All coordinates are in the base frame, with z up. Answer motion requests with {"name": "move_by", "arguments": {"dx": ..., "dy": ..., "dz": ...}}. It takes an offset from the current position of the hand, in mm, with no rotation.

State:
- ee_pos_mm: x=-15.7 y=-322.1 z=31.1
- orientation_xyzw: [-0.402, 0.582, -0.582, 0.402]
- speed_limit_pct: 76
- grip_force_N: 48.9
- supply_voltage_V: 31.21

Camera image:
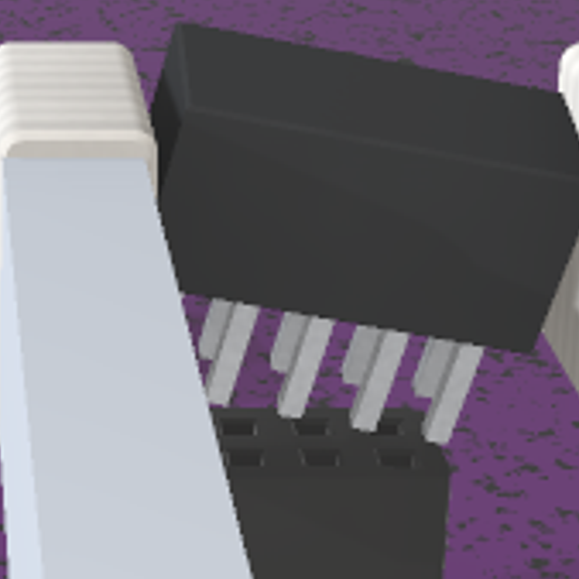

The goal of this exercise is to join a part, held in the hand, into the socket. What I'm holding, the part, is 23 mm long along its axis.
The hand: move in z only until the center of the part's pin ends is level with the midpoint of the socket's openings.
{"name": "move_by", "arguments": {"dx": 0.0, "dy": 0.0, "dz": -3.9}}
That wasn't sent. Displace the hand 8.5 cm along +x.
{"name": "move_by", "arguments": {"dx": 85.0, "dy": 0.0, "dz": 0.0}}
